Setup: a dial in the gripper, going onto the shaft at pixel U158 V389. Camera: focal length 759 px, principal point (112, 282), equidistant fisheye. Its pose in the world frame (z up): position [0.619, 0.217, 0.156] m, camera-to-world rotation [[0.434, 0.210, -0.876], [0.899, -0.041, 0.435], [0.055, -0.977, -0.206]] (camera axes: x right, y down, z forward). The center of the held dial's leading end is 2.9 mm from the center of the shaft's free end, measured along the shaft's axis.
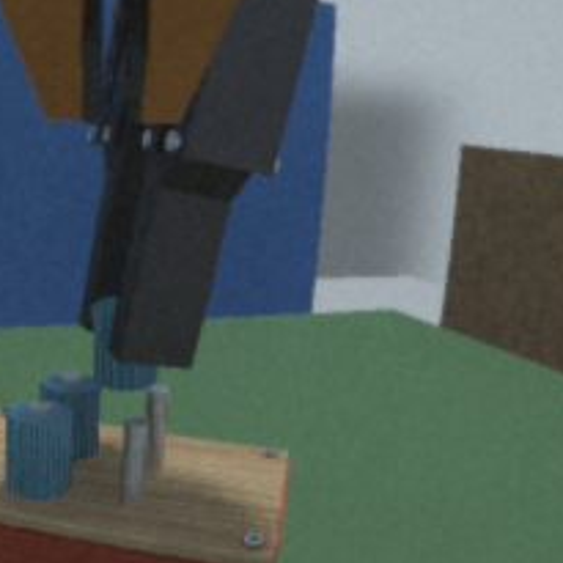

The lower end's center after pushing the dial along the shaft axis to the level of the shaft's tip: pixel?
(124, 388)
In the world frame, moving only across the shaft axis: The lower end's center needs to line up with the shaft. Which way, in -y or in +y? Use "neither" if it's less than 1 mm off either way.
+y
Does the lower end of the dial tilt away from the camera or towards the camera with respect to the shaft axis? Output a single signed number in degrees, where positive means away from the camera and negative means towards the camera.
4
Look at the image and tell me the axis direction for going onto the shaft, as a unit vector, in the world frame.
[0.00, 0.00, -1.00]
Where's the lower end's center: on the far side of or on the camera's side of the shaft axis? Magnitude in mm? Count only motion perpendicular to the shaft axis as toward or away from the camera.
Unclear from this view: probably between 6.0 mm to the camera's side and 4.0 mm to the far side. I'd look again from closer, or from another side.
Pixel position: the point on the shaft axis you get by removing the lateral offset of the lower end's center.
(159, 379)
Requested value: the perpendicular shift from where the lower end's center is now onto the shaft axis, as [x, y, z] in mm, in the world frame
[3.1, 9.1, 0.0]
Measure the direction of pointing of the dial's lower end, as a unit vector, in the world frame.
[-0.03, 0.08, -1.00]
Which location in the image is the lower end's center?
(125, 378)
